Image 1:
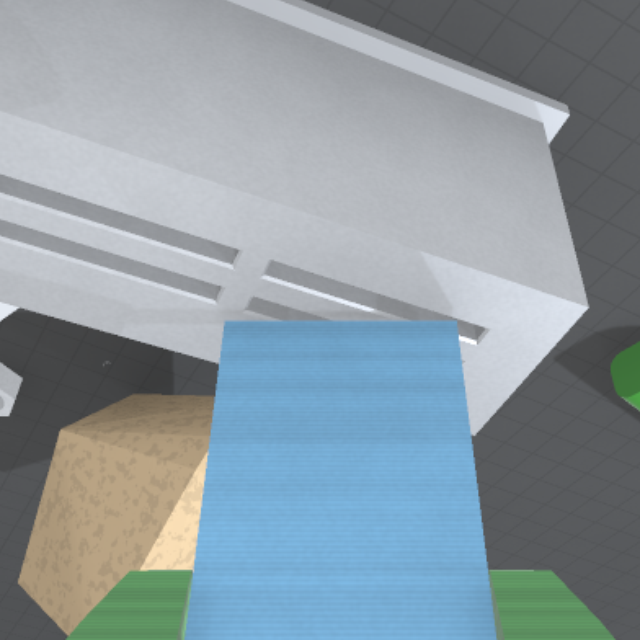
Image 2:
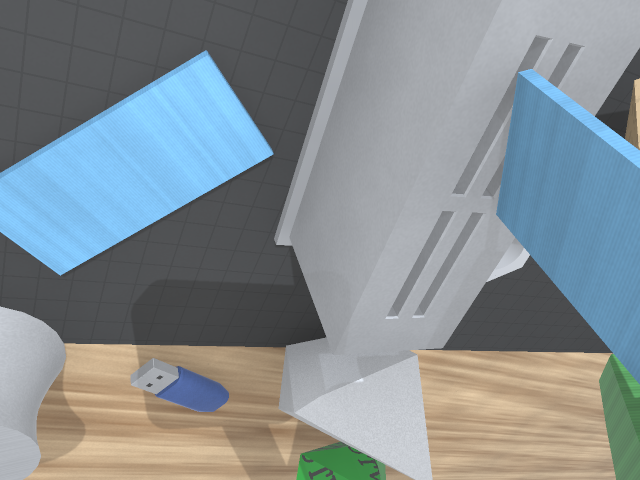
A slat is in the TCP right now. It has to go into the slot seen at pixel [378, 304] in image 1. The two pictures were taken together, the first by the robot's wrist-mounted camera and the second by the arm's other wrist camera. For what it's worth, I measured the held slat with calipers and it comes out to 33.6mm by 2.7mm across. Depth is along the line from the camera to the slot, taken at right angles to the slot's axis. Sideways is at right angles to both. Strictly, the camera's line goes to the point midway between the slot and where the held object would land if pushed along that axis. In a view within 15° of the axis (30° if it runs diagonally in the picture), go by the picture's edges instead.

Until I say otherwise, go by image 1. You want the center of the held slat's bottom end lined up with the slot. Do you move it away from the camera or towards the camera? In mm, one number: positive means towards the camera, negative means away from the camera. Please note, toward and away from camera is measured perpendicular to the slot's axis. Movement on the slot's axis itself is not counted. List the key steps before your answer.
Image 1: leading end at (340, 326), slot at (378, 304)
Image 2: leading end at (511, 148), slot at (497, 124)
Let g be the gap along the axis, d the offset away from image 1's camera, and s the offset to the right in image 1
s ≈ -5.4 mm
In image 1 it looks 3.1 mm out along the axis: 0.72 g + 0.69 d + 0.02 s = 3.1
In image 2 it looks -1.2 mm across the axis (right is positive): 0.77 d + 0.63 s = -1.2
Solving: g = 1.7 mm, d = 2.9 mm
Answer: 2.9
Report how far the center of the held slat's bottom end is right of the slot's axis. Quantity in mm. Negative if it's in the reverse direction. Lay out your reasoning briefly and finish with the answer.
Leading end at (340, 326), slot at (378, 304)
Gap along the axis ≈ 1.7 mm
Pushed straight in, it lands at (340, 317)
Its miss has a component of 37.0 px left
Scale that way ≈ 6.84 px/mm
Offset = 37.0 / 6.84 = 5.4 mm
Answer: -5.4
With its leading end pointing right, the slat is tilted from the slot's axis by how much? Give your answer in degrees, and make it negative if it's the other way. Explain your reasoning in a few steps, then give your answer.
Leading end at (340, 326)
30 mm back along its center line: (340, 510)
If it were straight, that would be at (335, 508)
The difference has a component of 5.4 px right
At about 8.22 px/mm, that's 5.4 / 8.22 = 0.7 mm
Its back end leans asin(0.7 / 30) = 1° that way, so its leading end points left
Answer: -1
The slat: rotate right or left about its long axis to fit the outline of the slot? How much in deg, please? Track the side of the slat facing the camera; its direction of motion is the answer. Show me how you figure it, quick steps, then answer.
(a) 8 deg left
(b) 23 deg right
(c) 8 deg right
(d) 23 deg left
Across its leading end, its midline runs from (225, 326) to (455, 326)
Matched to the slot, that would run from (230, 294) to (443, 355)
So it's rolled about 23° left
Answer: b
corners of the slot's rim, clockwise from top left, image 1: (271, 262), (486, 330), (476, 342), (264, 276)
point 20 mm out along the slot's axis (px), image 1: (379, 416)
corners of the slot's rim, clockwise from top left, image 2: (536, 37), (550, 40), (465, 195), (452, 194)
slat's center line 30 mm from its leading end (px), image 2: (612, 247)
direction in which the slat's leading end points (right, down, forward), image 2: [-0.30, -0.64, 0.71]
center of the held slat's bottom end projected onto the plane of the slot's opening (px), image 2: (506, 143)
